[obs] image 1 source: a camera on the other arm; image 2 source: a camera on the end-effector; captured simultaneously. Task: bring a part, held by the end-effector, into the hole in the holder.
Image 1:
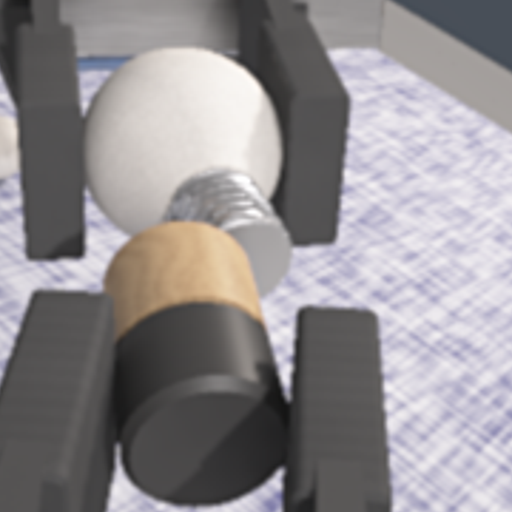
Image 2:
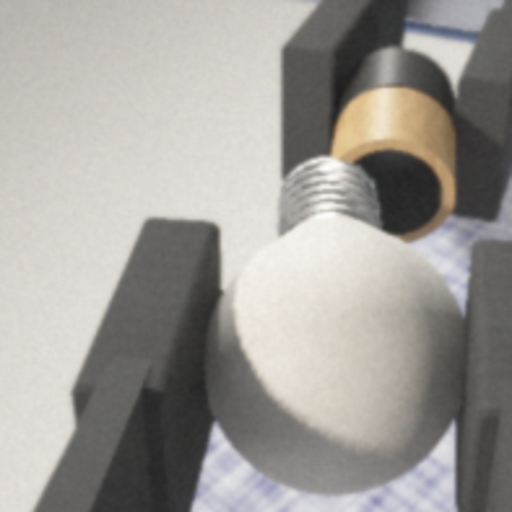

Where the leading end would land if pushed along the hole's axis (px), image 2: (329, 186)
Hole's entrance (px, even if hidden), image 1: (177, 284)
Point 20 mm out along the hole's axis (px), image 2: (382, 282)
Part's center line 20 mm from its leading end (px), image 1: (201, 187)
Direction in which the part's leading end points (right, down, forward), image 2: [-0.14, -0.52, 0.84]
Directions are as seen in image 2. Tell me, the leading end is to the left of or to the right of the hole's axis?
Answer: Left
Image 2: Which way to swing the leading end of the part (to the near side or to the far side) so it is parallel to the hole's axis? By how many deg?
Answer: 0°
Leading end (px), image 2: (327, 196)
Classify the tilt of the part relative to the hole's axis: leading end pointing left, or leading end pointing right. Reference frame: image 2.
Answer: Left
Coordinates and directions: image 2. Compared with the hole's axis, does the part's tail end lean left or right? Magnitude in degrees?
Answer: 8° right
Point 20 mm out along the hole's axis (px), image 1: (161, 199)
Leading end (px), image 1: (244, 264)
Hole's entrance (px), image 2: (390, 193)
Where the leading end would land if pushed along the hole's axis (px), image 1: (247, 276)
